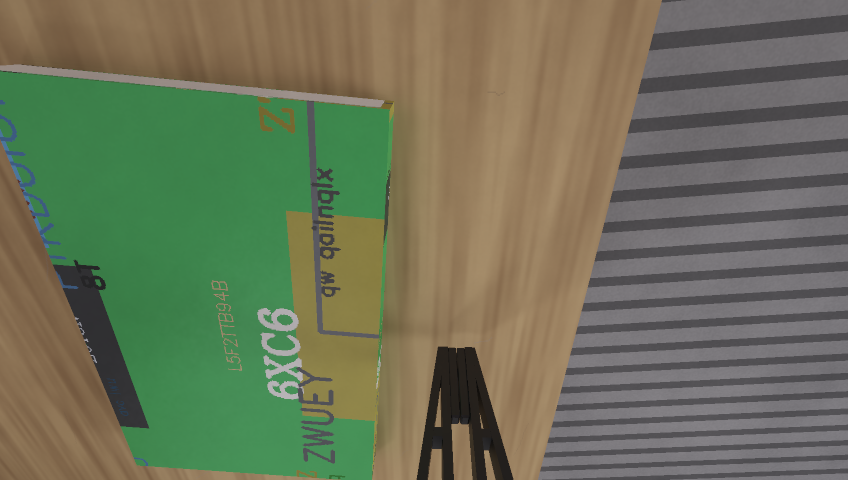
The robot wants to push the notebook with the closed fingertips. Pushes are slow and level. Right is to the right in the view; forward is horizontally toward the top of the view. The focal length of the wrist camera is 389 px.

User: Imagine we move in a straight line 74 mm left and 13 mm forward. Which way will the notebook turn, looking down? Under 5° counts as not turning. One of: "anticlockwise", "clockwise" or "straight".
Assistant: straight

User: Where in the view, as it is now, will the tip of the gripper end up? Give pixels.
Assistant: (208, 314)
